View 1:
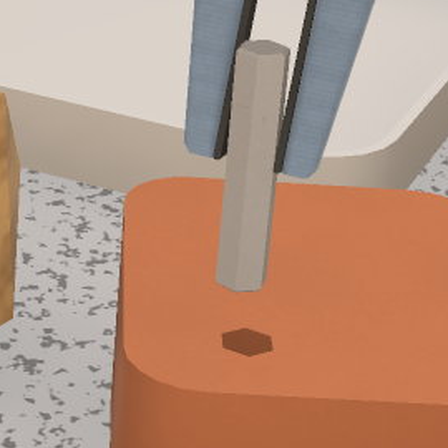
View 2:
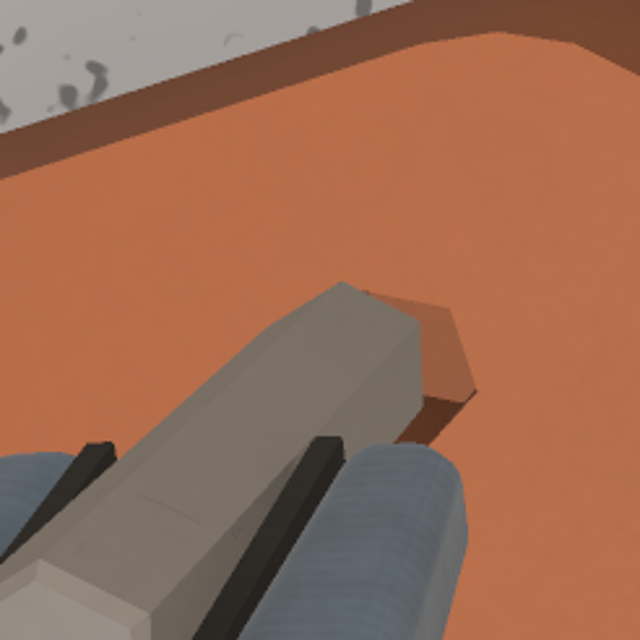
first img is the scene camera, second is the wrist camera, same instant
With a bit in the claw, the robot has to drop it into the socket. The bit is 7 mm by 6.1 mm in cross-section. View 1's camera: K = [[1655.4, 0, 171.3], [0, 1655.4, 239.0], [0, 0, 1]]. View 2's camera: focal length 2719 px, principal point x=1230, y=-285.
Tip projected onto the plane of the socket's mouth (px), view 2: x=413, y=299

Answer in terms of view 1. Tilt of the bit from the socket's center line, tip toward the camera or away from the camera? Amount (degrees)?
1° toward
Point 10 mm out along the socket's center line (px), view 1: x=254, y=277
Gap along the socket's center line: 11 mm
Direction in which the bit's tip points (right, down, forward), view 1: [-0.07, 0.90, 0.43]
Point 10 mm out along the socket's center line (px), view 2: x=325, y=441

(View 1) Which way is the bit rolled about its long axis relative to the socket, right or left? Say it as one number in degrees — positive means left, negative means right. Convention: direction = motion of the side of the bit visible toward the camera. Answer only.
16

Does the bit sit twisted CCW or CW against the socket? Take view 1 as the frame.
It sits twisted 16° CW.
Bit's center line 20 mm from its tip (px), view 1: x=254, y=142
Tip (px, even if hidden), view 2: x=348, y=364
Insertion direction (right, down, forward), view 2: [-0.04, -0.03, 1.00]
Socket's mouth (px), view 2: x=390, y=374

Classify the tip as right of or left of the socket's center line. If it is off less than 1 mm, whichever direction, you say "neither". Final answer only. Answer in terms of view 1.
Left

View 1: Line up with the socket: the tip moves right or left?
Right

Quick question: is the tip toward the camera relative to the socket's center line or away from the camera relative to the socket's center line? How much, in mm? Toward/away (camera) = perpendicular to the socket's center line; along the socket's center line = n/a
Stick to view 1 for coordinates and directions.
3 mm toward

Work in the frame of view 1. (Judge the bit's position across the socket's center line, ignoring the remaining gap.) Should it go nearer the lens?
No
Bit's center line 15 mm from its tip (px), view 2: x=232, y=484
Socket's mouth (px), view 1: x=247, y=342
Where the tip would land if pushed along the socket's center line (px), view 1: x=233, y=351
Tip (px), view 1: x=240, y=282
